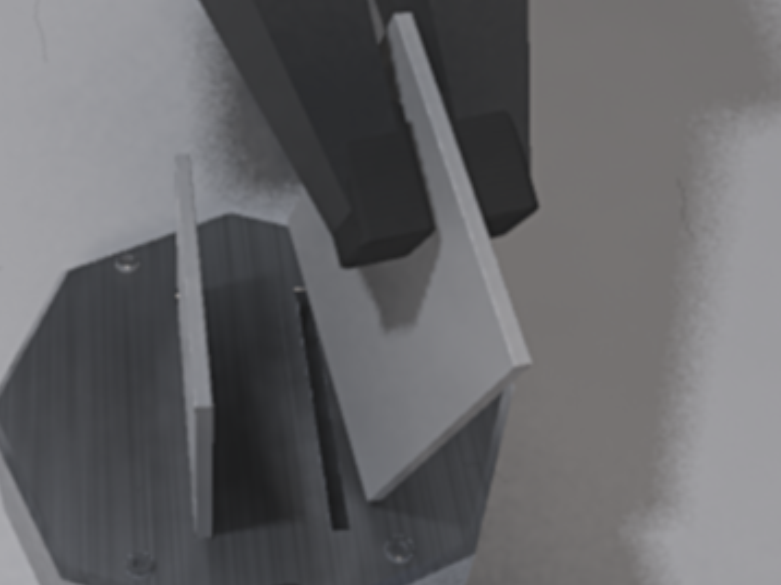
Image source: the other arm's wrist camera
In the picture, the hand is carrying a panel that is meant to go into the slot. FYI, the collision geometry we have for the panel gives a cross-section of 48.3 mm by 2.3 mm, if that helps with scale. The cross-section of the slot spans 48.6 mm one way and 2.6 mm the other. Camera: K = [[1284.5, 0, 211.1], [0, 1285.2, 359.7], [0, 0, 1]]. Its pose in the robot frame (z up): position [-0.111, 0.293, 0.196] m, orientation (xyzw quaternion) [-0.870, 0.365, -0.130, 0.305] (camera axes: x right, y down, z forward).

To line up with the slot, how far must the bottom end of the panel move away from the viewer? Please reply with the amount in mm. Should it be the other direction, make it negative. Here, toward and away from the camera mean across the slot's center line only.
-2.4
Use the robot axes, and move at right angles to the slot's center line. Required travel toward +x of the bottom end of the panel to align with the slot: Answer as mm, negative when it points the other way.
-2.5
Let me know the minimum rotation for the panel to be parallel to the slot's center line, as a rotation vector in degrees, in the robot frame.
[-19, 3, 0]
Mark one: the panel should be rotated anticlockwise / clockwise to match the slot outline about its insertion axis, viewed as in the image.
clockwise
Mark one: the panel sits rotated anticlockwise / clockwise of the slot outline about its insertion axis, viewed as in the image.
anticlockwise
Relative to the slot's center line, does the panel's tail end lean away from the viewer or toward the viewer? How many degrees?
toward, 14°
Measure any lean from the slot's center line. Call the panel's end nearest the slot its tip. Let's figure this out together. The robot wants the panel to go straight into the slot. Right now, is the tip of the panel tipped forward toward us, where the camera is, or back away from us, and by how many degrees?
Back away from us, 14 degrees.
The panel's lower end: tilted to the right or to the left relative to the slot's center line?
left
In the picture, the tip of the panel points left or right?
left
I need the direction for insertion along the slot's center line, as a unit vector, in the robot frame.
[0.00, 0.00, -1.00]
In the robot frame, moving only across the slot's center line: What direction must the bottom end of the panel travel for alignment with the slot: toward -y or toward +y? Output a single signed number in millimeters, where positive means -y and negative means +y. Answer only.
0.6
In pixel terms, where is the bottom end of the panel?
(332,354)
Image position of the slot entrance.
(320,400)
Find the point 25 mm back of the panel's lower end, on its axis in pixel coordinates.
(382,286)
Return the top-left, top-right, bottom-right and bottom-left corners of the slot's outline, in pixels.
(295,289), (310,288), (348,529), (331,530)
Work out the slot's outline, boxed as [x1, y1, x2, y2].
[295, 288, 348, 530]
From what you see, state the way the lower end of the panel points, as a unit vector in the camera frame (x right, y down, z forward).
[-0.20, 0.38, 0.90]
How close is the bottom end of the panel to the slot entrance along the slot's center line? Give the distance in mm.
9.0 mm
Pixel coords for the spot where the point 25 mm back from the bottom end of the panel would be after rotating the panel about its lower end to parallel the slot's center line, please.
(345,244)
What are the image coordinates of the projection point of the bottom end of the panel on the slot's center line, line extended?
(324,365)
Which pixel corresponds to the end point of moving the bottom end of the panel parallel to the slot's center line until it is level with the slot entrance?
(327,389)
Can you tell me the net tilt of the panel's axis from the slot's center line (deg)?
19°
